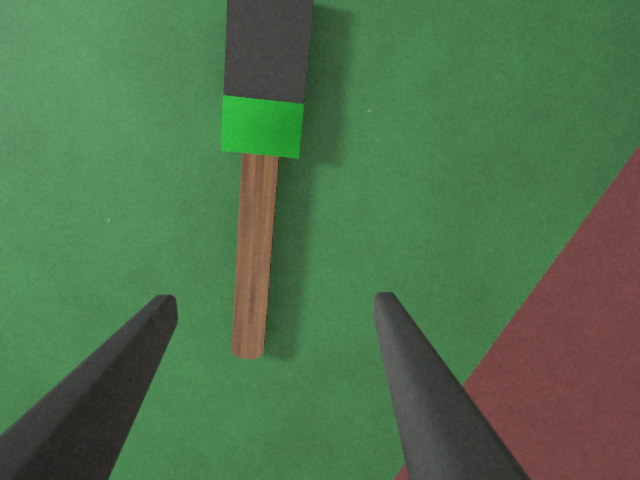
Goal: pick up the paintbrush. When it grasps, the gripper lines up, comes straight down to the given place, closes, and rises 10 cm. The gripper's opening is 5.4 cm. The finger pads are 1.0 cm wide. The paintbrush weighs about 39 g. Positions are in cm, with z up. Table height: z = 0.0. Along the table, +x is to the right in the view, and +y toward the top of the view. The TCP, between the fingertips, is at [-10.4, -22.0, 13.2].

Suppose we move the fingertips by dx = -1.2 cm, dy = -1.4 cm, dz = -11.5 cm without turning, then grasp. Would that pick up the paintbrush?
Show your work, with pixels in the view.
Open fingertips: [214, 228] and [321, 227]
Their height above the table: 1.7 cm
Way in: clear.
Between the pads: nothing. They close 0.5 cm short of it.
Answer: No.

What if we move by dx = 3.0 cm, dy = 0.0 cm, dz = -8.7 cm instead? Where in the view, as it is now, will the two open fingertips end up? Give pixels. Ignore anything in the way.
[296, 216] and [417, 215]

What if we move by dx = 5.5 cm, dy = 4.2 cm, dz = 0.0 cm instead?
[383, 155] and [599, 153]

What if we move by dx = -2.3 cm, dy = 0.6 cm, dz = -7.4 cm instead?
[166, 211] and [297, 210]
